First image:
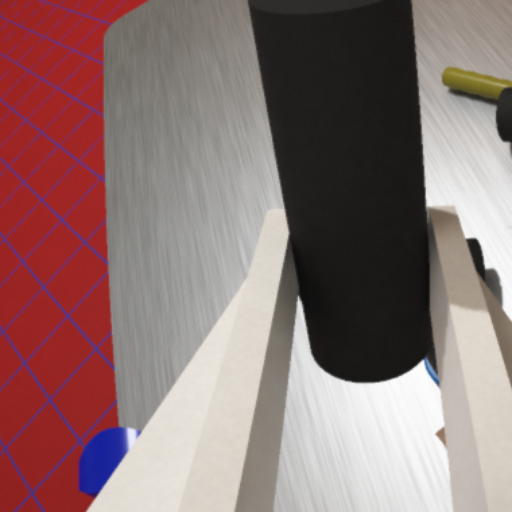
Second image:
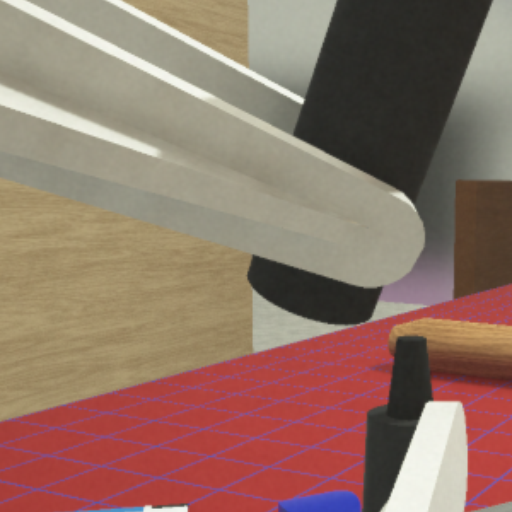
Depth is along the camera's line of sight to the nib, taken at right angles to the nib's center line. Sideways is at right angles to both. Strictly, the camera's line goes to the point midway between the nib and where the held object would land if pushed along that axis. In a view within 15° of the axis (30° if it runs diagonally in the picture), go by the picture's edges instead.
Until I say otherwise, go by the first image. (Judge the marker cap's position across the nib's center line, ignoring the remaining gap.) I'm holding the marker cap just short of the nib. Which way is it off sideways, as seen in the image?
Left.

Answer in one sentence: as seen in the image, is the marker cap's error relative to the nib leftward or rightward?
Its error is leftward.

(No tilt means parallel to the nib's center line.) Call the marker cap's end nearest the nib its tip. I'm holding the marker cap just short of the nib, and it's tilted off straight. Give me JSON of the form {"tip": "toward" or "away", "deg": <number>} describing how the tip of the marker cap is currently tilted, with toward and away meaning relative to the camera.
{"tip": "toward", "deg": 8}

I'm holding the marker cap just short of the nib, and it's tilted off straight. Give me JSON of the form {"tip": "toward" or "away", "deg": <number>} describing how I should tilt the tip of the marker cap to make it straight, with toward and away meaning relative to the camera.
{"tip": "away", "deg": 8}

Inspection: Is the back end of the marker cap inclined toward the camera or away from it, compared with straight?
The back end is inclined 8° away from the camera.

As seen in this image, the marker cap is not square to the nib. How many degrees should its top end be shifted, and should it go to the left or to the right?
22 degrees, to the left

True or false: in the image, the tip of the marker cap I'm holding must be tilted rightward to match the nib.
True

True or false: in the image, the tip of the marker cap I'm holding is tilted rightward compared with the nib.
False

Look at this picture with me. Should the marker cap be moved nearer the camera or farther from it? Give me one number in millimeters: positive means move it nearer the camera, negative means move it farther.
-9 mm

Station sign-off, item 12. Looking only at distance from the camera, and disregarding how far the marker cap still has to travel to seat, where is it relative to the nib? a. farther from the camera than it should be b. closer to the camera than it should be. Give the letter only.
b
